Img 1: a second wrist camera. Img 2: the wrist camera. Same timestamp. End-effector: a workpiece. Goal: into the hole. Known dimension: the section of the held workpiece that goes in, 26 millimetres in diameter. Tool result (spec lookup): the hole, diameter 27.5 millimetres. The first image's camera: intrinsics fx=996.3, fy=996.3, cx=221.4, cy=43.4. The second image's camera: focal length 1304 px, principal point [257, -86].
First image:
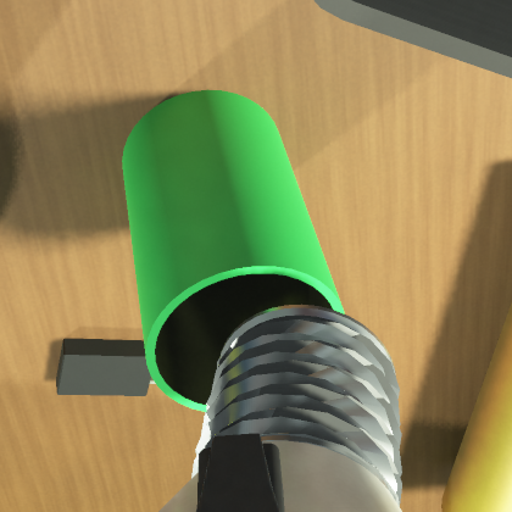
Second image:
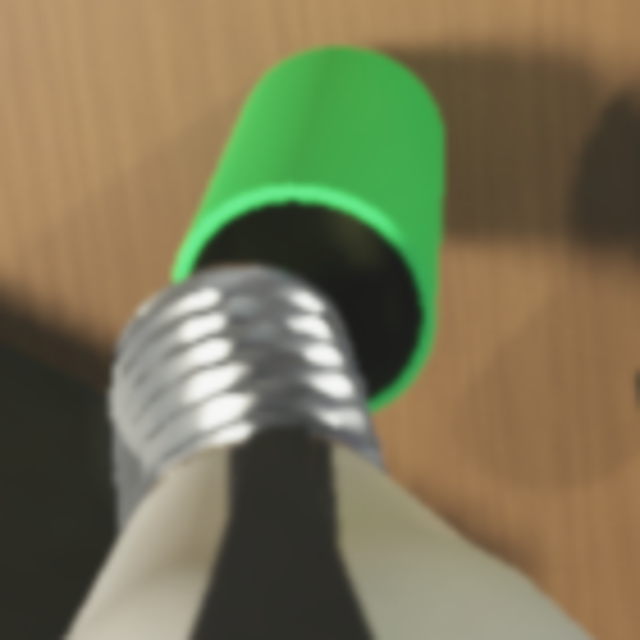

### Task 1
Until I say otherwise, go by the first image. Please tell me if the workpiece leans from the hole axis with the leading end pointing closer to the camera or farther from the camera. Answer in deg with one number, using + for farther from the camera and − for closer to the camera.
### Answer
11
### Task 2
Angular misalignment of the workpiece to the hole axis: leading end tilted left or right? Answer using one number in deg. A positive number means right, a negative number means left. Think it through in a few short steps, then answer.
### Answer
Leading end at [306, 374]
20 mm back along its center line: [295, 486]
If it were straight, that would be at [344, 499]
The difference has a component of 43.0 px left
At about 8.11 px/mm, that's 43.0 / 8.11 = 5.3 mm
Its back end leans asin(5.3 / 20) = 15° that way, so its leading end points right
Final answer: 15
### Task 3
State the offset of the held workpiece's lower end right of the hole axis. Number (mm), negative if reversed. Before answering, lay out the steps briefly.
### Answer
Leading end at [306, 374], hole at [247, 343]
Gap along the axis ≈ 8.4 mm
Pushed straight in, it lands at [293, 330]
Its miss has a component of 48.1 px right
Scale that way ≈ 6.75 px/mm
Offset = 48.1 / 6.75 = 7.1 mm
Final answer: 7.1
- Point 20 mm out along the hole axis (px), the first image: [274, 458]
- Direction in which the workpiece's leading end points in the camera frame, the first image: [0.14, -0.38, 0.91]
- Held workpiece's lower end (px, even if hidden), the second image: [228, 357]
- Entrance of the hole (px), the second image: [302, 309]
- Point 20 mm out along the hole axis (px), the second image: [277, 416]
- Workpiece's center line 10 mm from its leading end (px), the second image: [241, 424]
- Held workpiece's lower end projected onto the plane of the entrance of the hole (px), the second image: [241, 316]
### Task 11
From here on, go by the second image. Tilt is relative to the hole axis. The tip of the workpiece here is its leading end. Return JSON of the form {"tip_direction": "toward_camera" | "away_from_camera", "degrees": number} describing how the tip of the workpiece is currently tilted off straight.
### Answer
{"tip_direction": "toward_camera", "degrees": 3}
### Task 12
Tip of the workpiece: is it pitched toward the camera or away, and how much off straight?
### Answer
Toward, 3°
